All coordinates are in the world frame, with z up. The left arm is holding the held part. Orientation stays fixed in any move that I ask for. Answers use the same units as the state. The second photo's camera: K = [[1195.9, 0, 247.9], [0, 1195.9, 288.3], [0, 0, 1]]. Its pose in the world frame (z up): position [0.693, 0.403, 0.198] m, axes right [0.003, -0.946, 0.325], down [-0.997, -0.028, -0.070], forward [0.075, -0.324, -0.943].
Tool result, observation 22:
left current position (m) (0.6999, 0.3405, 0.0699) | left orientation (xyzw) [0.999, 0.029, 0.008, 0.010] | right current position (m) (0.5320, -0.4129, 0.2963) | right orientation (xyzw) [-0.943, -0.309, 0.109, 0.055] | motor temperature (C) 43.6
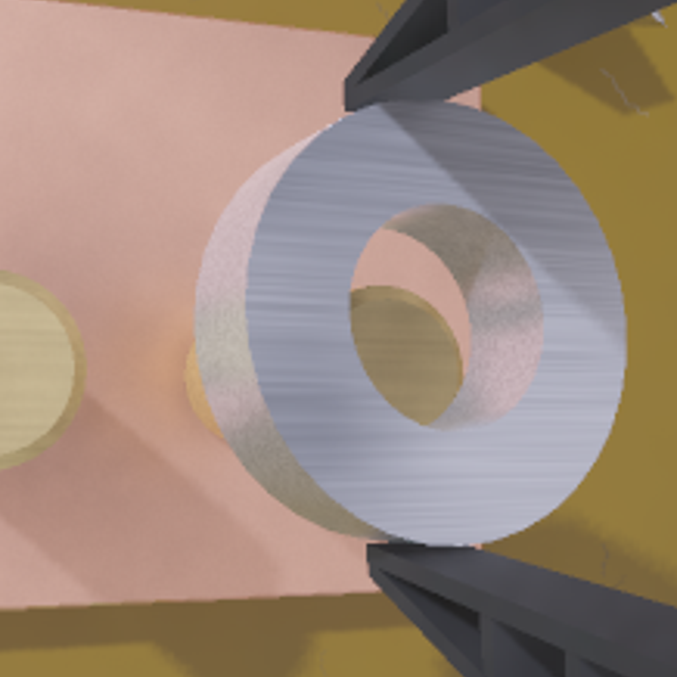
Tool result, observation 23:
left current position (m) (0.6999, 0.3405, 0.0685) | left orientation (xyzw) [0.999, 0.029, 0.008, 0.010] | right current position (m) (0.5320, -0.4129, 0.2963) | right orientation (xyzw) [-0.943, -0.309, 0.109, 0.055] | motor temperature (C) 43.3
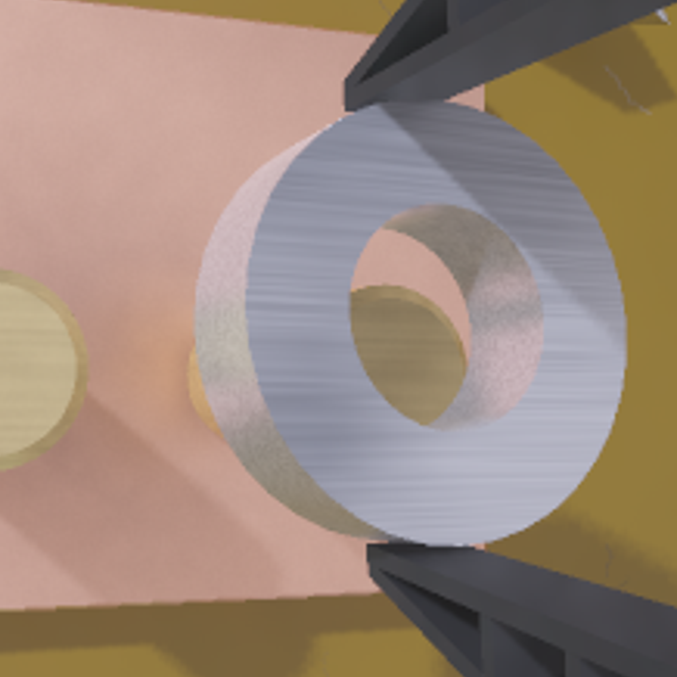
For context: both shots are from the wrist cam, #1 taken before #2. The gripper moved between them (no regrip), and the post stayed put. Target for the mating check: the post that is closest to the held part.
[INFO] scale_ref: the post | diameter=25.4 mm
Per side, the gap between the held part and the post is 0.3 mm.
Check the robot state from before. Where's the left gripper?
(0.6999, 0.3405, 0.0685)
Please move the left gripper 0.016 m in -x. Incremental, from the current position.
(-0.0160, 0.0000, 0.0000)
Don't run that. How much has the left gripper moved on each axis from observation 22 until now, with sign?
(0.0000, 0.0000, -0.0014)
